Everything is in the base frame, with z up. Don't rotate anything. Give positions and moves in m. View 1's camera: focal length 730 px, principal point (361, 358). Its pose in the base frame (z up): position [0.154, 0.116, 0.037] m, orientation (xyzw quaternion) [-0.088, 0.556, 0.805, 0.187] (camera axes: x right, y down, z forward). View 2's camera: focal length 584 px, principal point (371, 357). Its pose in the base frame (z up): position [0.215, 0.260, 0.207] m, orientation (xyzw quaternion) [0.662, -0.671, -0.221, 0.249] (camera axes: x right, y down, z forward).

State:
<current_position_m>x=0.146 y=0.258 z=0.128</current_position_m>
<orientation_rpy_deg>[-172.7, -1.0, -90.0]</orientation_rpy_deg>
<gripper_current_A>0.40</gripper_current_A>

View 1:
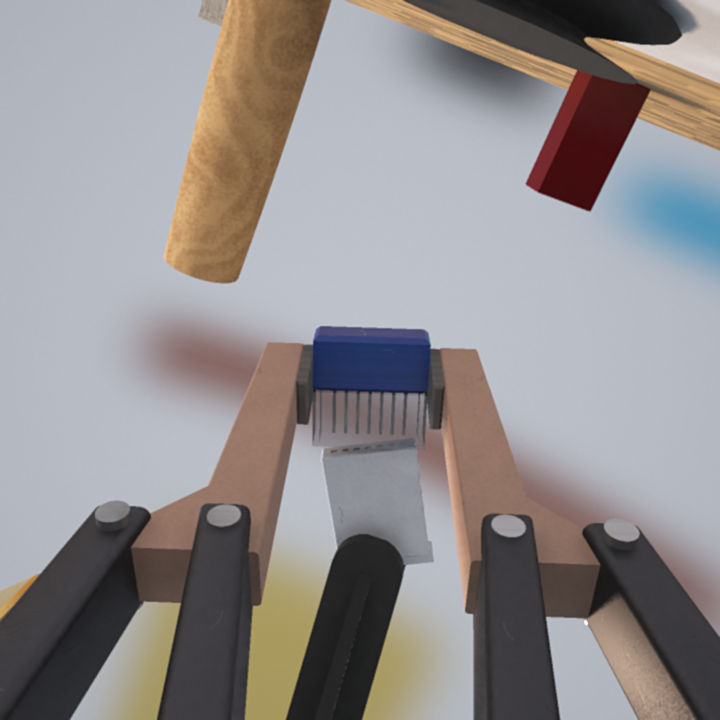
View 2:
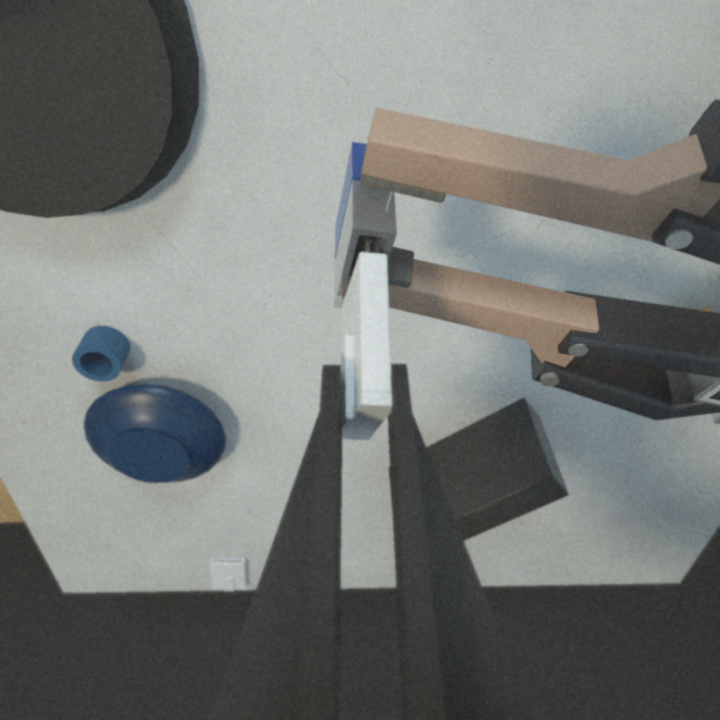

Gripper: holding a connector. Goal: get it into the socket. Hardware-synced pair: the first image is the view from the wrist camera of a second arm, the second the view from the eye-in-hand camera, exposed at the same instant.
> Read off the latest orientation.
[-172.7, -1.0, -90.0]
